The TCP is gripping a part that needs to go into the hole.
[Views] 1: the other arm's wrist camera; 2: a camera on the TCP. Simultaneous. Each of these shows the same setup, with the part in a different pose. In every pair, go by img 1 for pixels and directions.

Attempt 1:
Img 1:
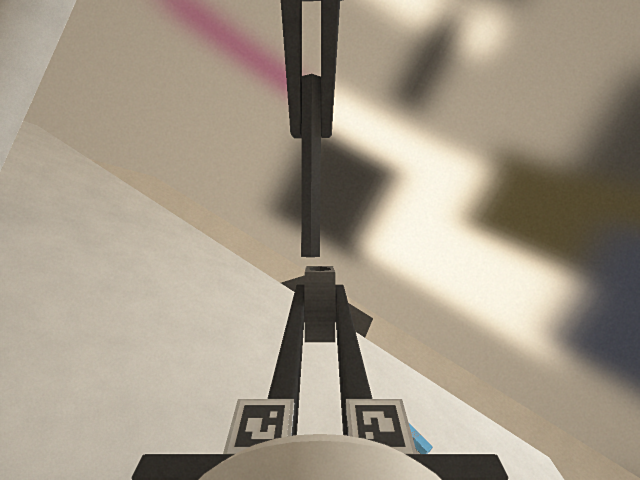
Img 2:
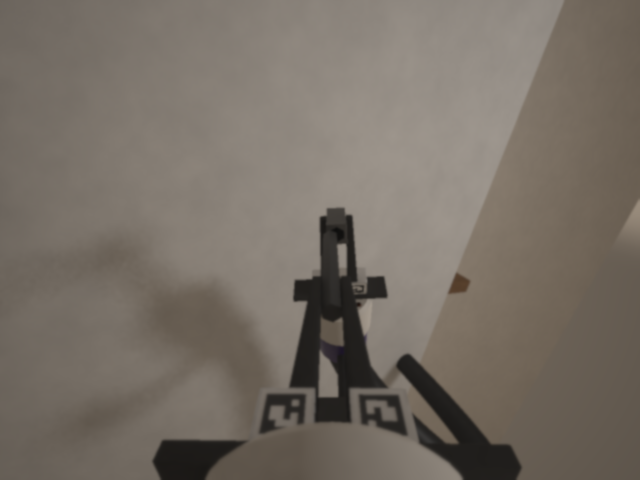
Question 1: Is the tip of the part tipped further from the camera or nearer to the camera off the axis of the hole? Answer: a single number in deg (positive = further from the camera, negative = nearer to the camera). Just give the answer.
-2
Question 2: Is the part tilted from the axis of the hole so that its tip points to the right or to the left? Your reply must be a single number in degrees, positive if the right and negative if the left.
0
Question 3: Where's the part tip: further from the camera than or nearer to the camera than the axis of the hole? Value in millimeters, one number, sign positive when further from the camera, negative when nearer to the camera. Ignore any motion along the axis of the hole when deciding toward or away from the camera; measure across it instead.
1.3
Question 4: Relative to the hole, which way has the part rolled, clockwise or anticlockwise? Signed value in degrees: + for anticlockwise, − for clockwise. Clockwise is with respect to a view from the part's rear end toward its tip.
4
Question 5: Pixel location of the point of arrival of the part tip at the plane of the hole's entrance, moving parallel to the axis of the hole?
(310, 268)

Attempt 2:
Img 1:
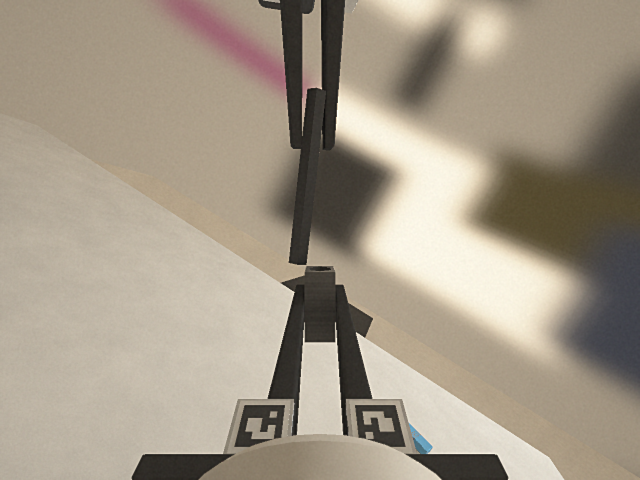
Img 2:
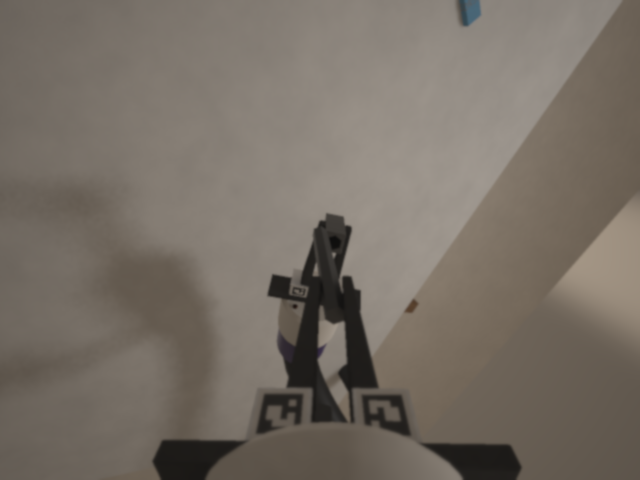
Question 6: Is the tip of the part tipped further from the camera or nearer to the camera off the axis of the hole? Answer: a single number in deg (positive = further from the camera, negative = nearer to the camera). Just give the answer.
0
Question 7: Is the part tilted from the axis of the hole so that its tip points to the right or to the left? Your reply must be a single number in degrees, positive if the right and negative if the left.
-7
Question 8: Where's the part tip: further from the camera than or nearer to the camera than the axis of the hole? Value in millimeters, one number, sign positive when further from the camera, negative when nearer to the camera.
7.1
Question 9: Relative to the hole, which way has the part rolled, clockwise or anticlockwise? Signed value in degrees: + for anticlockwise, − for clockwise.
1
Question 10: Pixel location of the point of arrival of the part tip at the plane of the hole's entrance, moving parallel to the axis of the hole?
(297, 266)

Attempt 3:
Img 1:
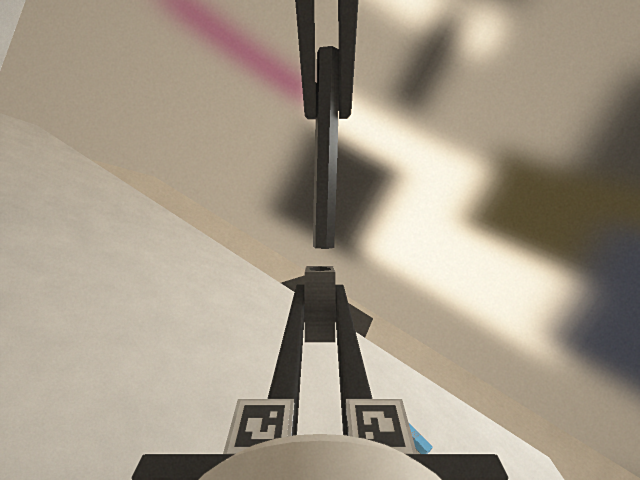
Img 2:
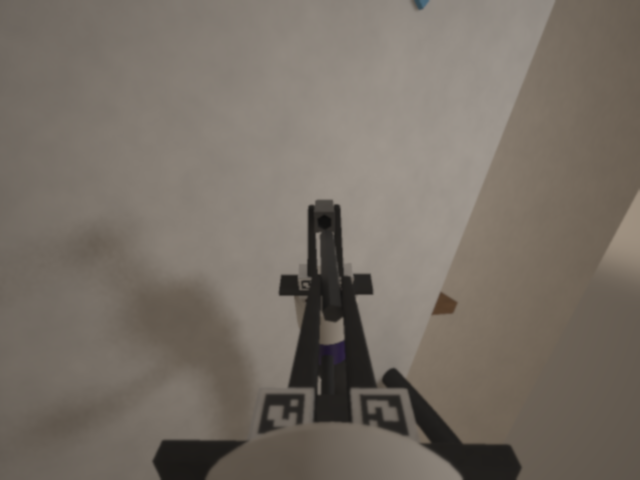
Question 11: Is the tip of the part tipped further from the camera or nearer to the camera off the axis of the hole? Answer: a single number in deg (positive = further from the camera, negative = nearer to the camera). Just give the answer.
3
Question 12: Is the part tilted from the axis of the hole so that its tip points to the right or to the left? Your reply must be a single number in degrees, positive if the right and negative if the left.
-1
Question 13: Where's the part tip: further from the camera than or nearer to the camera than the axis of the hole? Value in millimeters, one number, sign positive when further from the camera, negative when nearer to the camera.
-6.3
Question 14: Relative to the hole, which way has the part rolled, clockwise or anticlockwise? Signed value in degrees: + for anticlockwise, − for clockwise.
14
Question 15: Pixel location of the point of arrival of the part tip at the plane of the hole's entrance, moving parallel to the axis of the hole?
(323, 271)

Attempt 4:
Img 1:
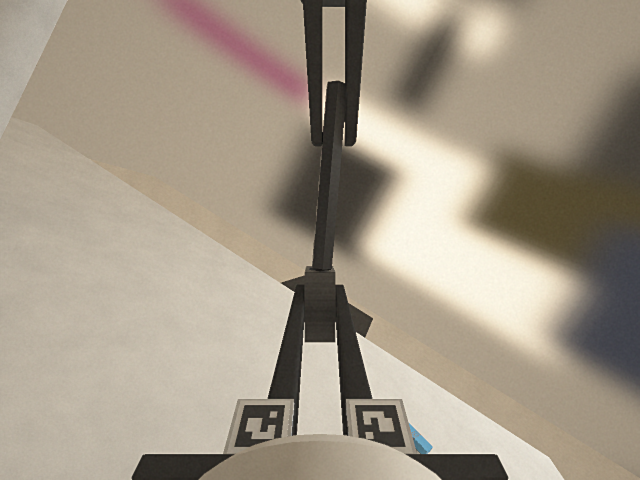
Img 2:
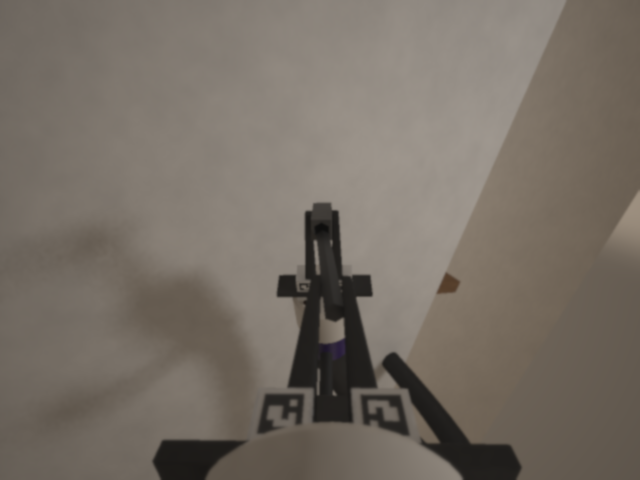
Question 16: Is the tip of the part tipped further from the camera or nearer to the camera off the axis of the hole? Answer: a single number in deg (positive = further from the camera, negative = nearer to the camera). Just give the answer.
-3
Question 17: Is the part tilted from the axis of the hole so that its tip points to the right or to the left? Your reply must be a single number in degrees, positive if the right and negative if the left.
-5
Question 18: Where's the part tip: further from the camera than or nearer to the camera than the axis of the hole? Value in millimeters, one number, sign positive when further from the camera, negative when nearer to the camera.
-4.8
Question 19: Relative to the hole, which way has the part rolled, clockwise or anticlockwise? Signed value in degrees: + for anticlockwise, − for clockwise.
5
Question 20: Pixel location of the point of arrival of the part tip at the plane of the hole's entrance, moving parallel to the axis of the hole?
(321, 270)

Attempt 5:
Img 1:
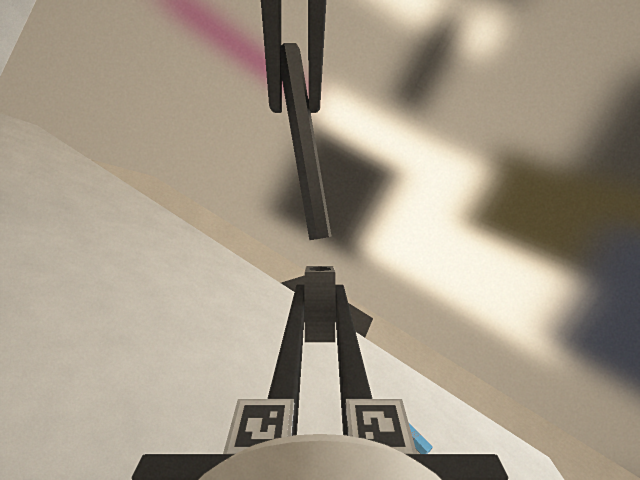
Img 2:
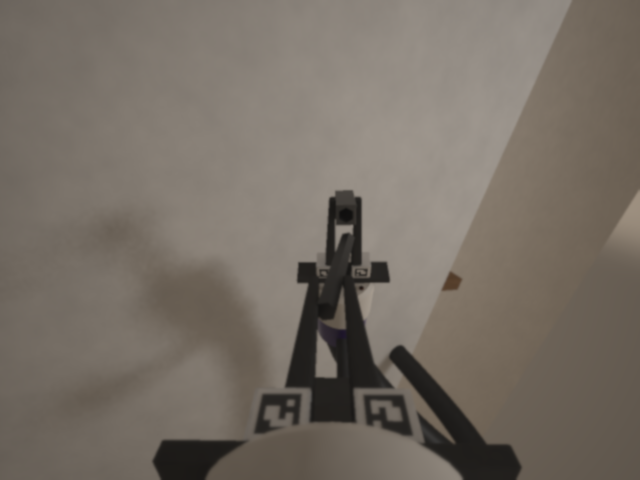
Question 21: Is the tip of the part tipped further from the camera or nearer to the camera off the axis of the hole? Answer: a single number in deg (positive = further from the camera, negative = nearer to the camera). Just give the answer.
-4
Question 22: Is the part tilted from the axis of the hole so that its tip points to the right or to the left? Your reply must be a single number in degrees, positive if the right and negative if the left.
10
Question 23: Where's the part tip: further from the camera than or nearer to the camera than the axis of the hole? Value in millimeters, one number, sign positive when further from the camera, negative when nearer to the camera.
-11.2
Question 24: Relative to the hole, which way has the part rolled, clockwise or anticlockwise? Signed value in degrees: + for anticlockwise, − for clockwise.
-14
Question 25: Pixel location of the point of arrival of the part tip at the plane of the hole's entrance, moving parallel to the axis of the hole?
(320, 273)
